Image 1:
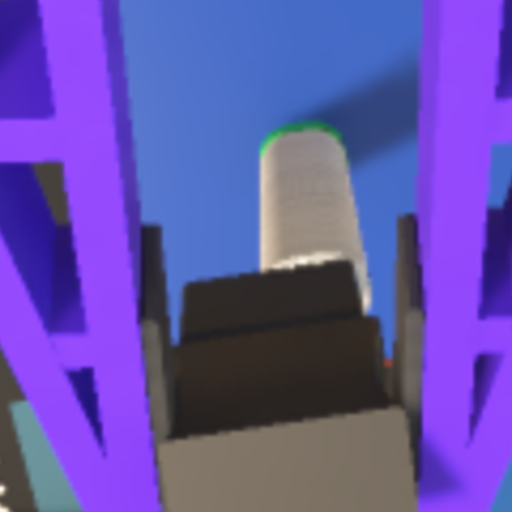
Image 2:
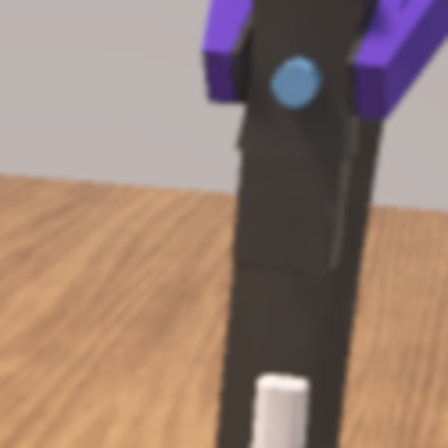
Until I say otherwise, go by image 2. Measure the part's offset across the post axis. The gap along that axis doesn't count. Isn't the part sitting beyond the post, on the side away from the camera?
Yes
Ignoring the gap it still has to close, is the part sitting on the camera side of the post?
No
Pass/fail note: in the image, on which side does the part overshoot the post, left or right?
Left
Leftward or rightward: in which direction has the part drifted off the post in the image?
Leftward
